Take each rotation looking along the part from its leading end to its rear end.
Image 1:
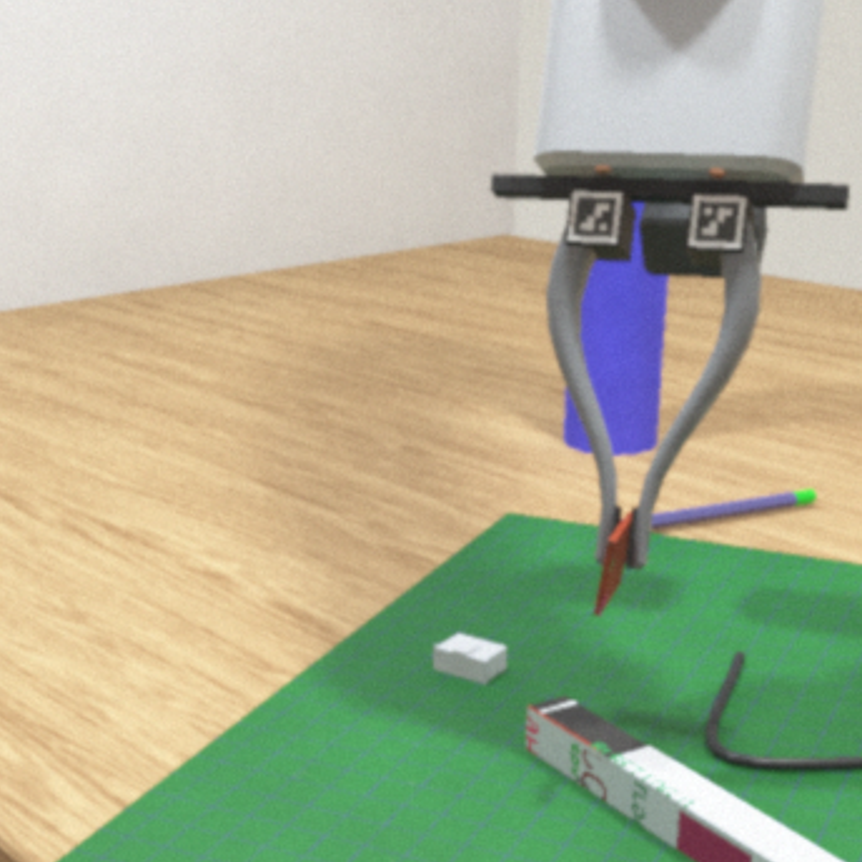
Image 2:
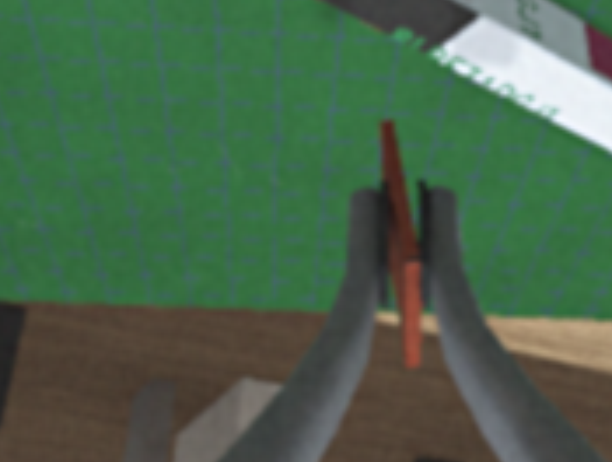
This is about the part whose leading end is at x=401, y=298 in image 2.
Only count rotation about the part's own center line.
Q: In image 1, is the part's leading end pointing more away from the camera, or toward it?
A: Toward
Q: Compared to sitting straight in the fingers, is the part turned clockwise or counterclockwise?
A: Clockwise
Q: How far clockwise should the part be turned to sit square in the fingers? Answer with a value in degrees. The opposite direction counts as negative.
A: -8.1
